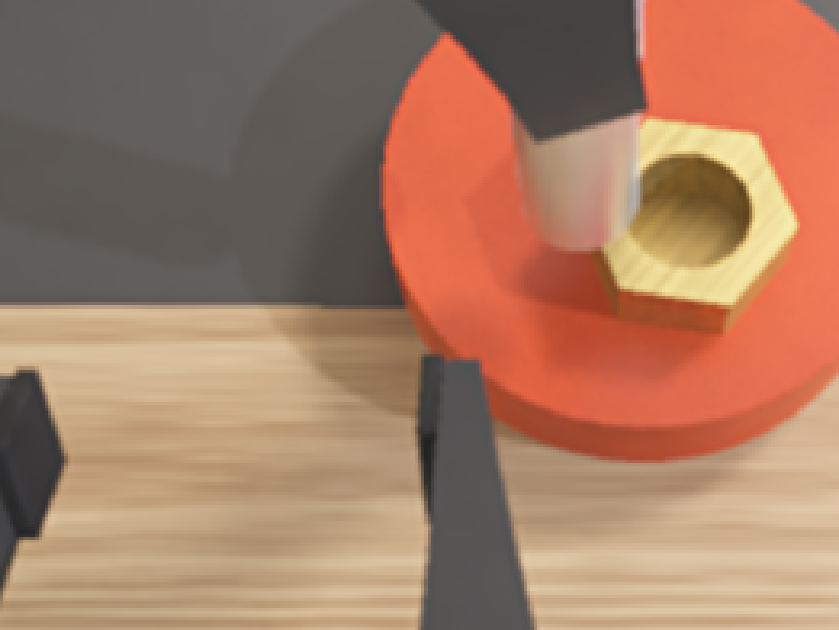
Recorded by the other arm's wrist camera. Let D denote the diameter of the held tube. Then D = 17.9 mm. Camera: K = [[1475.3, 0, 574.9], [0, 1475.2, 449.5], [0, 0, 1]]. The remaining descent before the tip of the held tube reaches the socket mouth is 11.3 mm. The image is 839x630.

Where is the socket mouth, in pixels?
(688, 210)
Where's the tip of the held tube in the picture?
(579, 198)
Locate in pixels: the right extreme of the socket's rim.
(753, 216)
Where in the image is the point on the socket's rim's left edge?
(624, 203)
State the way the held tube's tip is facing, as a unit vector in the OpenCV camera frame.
[0.03, 0.34, 0.94]
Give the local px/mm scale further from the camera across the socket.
5.7
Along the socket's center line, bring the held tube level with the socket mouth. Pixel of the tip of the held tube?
(578, 231)
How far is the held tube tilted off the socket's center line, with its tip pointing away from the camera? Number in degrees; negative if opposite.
-1.6
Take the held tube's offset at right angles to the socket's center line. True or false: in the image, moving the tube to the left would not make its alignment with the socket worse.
False
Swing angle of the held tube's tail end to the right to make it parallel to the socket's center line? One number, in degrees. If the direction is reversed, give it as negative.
+2.2
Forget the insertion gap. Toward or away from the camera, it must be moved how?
Away from the camera
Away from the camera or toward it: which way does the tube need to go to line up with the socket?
away
